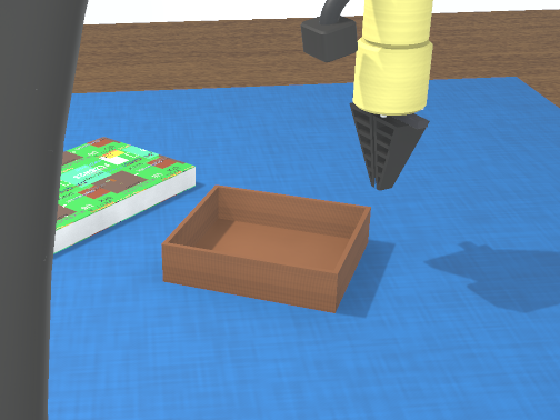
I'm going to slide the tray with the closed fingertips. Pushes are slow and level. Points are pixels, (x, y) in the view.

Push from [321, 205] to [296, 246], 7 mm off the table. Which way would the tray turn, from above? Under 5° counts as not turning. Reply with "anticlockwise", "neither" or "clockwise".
clockwise
